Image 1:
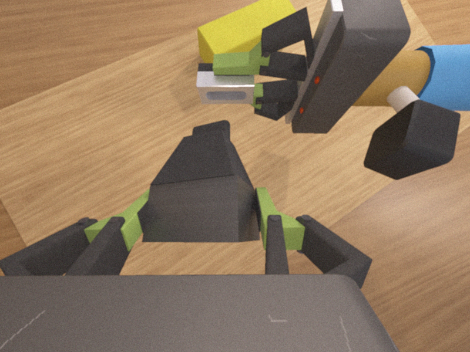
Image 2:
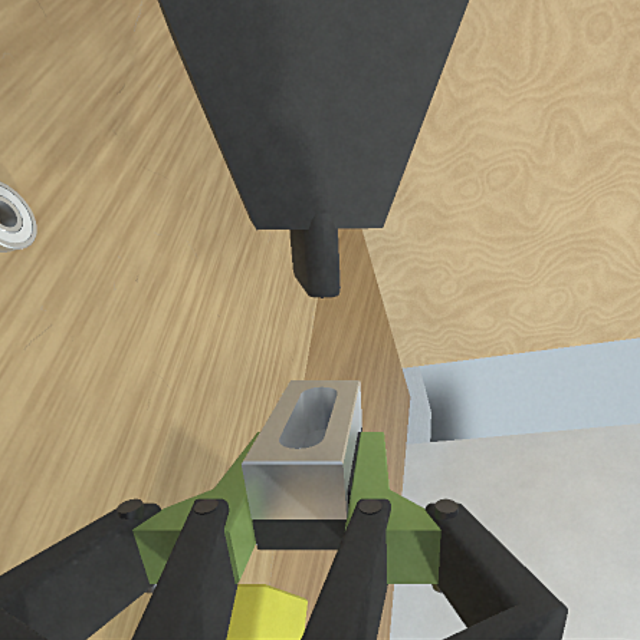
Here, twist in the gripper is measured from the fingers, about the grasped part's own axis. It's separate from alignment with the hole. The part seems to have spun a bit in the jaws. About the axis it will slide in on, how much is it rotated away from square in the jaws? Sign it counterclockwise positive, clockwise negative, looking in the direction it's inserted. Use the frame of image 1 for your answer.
18.9°
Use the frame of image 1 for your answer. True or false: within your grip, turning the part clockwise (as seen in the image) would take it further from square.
False
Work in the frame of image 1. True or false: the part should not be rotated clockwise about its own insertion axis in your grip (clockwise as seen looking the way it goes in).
False
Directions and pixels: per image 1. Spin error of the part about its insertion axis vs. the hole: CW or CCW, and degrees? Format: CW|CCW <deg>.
CCW 18.9
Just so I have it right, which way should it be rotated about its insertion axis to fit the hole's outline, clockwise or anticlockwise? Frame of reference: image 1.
Clockwise
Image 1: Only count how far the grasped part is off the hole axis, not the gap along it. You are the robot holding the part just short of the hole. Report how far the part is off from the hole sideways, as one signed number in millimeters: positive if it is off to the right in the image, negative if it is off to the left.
-11.2 mm
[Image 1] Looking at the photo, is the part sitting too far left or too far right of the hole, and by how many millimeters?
Too far left, 11.2 mm
